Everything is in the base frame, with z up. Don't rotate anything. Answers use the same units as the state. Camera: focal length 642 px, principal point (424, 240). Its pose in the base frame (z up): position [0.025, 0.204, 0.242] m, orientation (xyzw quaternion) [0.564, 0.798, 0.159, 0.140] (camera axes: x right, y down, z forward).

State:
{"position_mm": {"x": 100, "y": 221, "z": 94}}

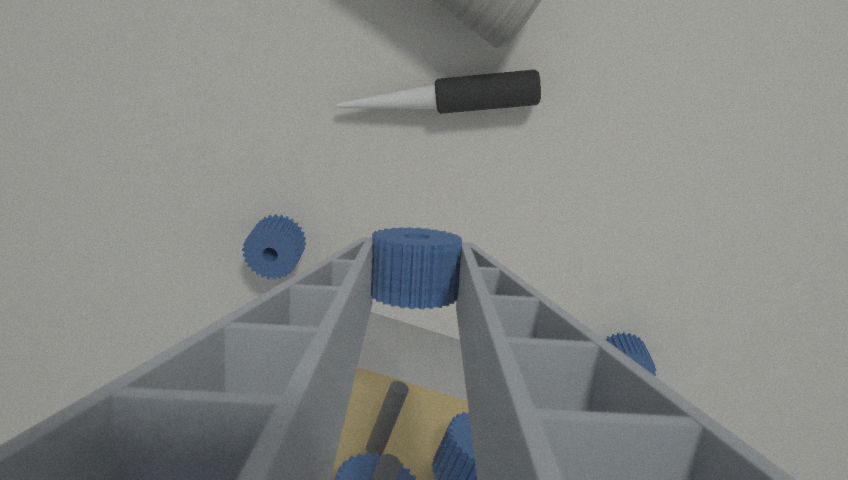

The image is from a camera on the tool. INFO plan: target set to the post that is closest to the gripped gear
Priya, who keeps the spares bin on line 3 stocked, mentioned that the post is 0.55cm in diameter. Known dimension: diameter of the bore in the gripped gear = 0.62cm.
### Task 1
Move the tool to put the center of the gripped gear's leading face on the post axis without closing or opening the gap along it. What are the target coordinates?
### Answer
{"x": 100, "y": 227, "z": 90}
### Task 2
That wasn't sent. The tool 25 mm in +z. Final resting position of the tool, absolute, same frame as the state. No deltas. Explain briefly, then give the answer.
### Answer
Now at {"x": 100, "y": 221, "z": 94}
Move by {"x": 0, "y": 0, "z": 25}
x: 100 + 0 = 100
y: 221 + 0 = 221
z: 94 + 25 = 119
Answer: {"x": 100, "y": 221, "z": 119}
